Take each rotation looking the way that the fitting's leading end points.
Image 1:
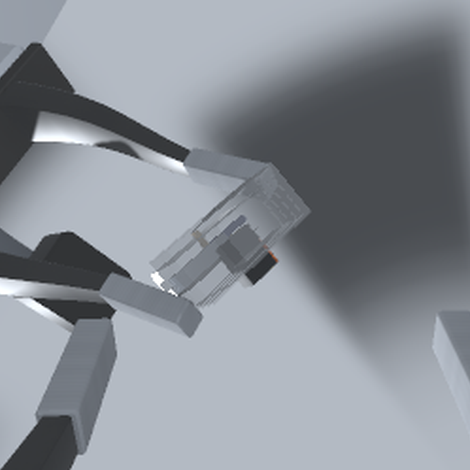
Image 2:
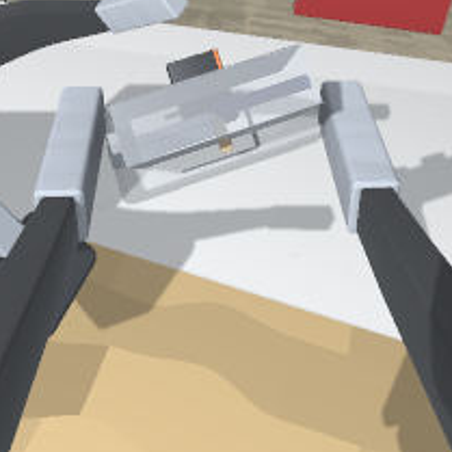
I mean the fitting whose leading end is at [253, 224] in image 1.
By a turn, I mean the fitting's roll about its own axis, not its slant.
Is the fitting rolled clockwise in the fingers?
No
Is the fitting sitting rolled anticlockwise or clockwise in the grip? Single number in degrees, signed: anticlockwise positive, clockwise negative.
17
